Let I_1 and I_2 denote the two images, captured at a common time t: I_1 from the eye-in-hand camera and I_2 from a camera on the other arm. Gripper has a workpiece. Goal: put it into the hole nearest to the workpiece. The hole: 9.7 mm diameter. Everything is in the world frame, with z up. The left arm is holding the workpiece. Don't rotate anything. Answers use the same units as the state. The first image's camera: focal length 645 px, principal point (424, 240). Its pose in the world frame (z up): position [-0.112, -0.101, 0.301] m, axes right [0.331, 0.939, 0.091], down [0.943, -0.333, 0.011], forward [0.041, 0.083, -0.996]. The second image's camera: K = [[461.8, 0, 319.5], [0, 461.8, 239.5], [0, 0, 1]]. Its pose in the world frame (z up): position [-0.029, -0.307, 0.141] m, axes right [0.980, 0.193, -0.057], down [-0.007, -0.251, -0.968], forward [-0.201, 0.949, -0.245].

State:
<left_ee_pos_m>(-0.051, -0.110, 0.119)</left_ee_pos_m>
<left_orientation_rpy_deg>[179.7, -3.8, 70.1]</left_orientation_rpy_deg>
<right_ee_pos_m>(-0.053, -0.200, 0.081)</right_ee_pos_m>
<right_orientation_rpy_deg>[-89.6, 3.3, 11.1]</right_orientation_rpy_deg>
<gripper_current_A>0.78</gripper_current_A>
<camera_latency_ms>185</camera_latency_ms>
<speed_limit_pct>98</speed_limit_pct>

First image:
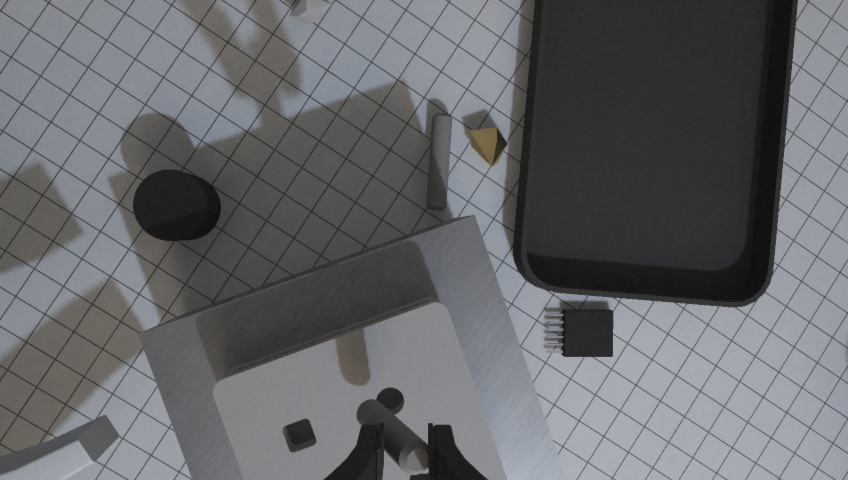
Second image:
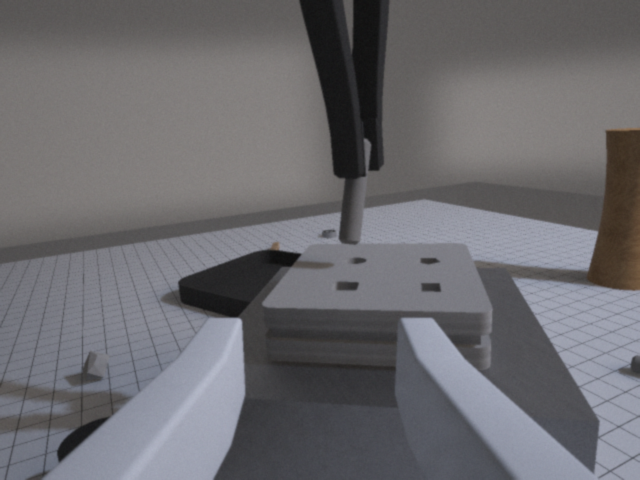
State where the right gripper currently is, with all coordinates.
(-0.053, -0.200, 0.081)
